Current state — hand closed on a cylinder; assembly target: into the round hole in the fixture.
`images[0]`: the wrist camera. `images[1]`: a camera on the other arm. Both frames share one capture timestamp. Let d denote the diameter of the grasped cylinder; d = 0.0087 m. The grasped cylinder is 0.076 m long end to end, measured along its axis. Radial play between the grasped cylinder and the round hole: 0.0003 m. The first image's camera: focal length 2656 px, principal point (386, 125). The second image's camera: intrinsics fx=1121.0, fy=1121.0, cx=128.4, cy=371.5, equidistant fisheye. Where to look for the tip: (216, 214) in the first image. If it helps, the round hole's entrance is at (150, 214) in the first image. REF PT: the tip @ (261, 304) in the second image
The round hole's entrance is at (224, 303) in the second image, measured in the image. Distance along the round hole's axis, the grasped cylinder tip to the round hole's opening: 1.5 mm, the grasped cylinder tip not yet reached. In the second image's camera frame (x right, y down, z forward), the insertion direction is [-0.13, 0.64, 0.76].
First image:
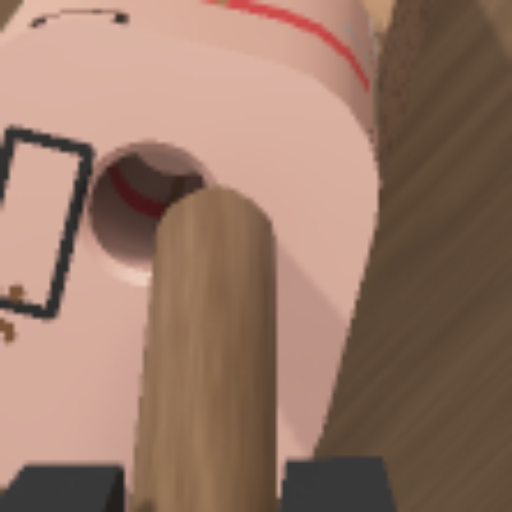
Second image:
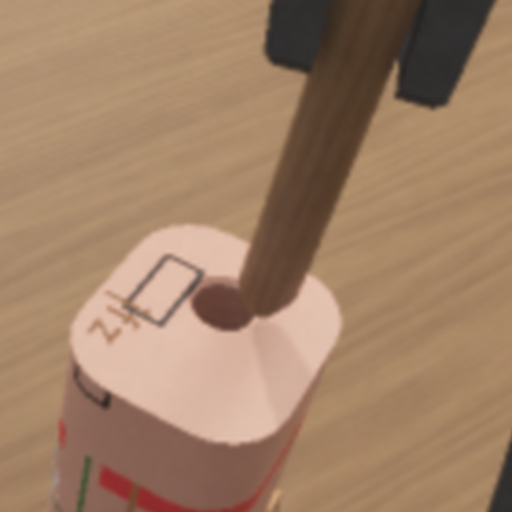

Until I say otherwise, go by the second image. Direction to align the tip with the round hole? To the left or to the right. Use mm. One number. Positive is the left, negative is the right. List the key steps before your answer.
Tip at (261, 304), round hole at (224, 303)
Gap along the axis ≈ 1.5 mm
Pushed straight in, it lands at (259, 311)
Its miss has a component of 35.2 px to the right
Scale that way ≈ 7.02 px/mm
Offset = 35.2 / 7.02 = 5.0 mm
Final answer: 5.0
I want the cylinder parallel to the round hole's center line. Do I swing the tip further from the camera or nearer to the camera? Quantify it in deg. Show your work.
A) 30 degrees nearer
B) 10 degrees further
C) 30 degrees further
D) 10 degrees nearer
If it were straight, the cylinder would be seen about 46° from end-on
It's seen about 36° from end-on
Its back end leans 46 - 36 = 10° nearer to the camera, so its tip points further from the camera
Final answer: D
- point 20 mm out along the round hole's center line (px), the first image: (126, 291)
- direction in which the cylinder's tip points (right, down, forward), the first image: [-0.04, -0.38, 0.92]
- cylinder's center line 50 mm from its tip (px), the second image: (357, 48)
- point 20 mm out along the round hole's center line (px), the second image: (254, 198)
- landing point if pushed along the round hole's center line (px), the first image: (218, 209)
